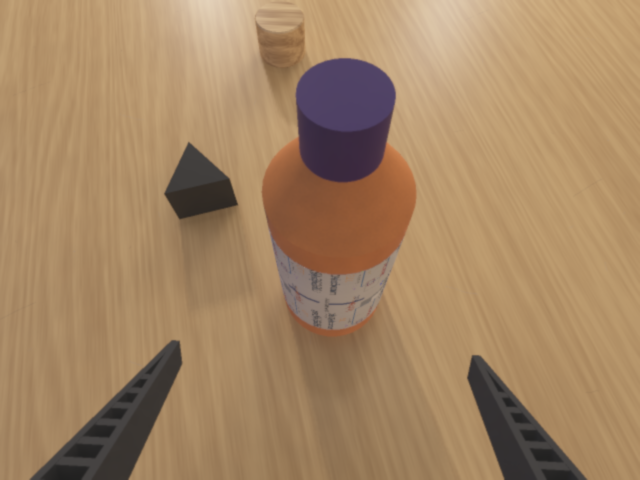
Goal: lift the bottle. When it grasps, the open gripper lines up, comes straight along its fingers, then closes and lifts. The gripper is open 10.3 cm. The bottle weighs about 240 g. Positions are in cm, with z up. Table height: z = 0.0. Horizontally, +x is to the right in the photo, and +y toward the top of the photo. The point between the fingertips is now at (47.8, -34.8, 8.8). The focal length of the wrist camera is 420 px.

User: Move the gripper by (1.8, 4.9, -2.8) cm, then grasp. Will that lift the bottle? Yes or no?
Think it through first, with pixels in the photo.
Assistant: Open fingertips: (251, 260) and (471, 270)
Their height above the table: 6.0 cm
Way in: clear.
The fingers overlap it by 2.9 cm from their tips.
Width at the pads: 5.5 cm
Once gripped, the pads press on it about 15° from head-on.
Weight: about 240 g
Center of mass: (335, 240)
The pads can hold that.
Answer: Yes

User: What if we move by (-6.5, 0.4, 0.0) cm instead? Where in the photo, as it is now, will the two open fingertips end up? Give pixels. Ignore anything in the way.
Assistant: (5, 339) and (286, 353)

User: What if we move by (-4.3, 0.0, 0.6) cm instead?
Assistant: (50, 348) and (348, 363)

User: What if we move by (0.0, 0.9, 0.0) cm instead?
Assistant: (185, 327) and (466, 340)

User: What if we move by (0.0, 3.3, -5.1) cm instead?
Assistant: (220, 306) and (426, 316)

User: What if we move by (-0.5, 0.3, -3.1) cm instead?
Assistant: (191, 360) and (433, 372)

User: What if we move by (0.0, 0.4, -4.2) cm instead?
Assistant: (209, 364) and (438, 375)

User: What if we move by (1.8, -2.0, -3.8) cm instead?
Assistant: (242, 421) and (490, 434)

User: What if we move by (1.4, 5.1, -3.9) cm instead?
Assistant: (247, 264) and (455, 274)
